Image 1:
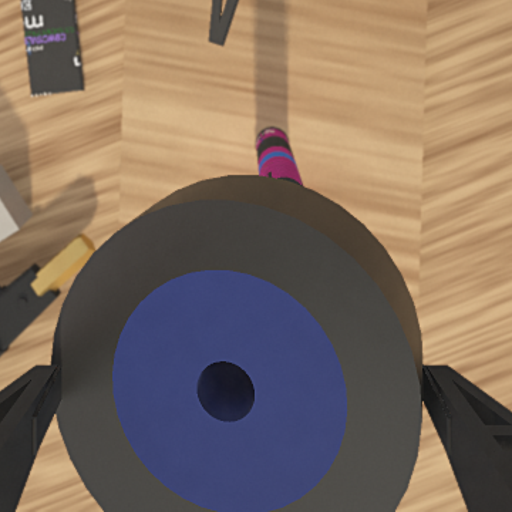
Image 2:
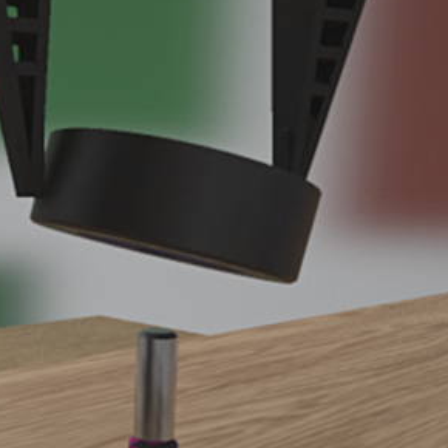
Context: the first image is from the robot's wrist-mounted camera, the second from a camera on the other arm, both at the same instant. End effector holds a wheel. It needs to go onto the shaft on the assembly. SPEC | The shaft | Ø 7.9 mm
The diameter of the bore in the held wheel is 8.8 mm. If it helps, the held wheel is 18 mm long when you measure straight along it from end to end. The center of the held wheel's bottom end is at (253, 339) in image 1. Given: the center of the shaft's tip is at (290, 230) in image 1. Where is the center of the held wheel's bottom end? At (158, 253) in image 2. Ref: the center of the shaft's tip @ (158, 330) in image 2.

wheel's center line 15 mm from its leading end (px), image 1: (230, 381)
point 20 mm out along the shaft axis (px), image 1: (298, 267)
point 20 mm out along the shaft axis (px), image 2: (162, 223)
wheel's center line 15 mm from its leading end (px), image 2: (176, 182)
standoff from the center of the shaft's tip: 13.5 mm
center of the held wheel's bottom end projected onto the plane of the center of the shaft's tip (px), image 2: (155, 316)
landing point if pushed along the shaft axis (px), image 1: (251, 308)
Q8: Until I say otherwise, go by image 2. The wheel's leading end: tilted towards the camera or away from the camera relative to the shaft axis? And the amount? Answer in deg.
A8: towards, 6°
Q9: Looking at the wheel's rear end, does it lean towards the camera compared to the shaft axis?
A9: no
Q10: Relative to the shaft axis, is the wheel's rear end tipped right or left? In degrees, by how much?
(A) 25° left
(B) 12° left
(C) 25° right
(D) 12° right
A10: D
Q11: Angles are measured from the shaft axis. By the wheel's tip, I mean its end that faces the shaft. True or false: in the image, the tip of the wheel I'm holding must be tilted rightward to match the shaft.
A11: True
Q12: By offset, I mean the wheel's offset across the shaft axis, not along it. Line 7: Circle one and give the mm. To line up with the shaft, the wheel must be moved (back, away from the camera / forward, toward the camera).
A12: Forward, toward the camera, 16.1 mm
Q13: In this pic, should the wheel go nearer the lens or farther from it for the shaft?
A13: Nearer
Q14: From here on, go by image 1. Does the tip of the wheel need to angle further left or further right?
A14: Further left
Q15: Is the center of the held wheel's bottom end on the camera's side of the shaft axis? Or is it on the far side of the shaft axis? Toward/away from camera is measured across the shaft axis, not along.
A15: far side
